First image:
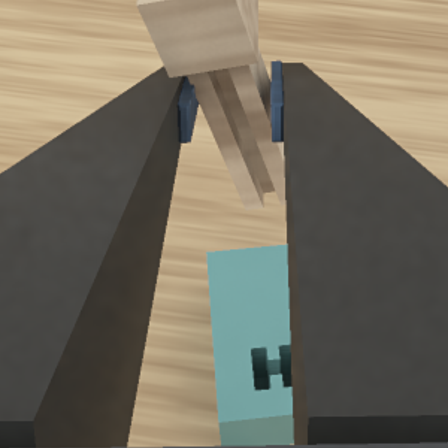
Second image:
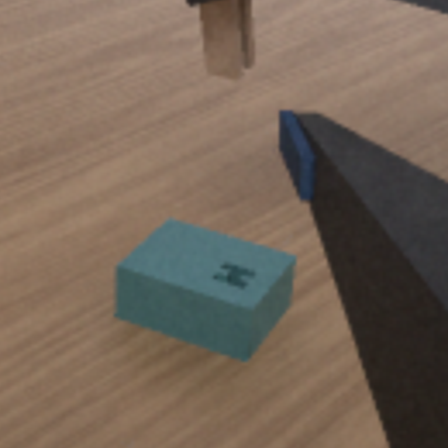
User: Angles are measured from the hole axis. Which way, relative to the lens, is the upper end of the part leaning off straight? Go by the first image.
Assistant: Away from the lens

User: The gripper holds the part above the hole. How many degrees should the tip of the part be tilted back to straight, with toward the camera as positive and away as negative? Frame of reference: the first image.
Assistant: -2°

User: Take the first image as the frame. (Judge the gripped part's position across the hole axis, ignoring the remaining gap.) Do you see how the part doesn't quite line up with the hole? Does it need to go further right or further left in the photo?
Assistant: It needs to go further right.

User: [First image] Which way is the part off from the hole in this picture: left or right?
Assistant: left

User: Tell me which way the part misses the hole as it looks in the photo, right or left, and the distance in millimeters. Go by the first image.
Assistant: Left, 0.6 millimeters

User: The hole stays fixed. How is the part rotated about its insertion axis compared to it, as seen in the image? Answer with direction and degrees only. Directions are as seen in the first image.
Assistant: clockwise 6 degrees

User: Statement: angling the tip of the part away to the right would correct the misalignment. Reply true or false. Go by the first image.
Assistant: false

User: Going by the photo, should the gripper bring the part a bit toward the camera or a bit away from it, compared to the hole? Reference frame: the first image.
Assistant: A bit toward the camera, 6.9 mm.
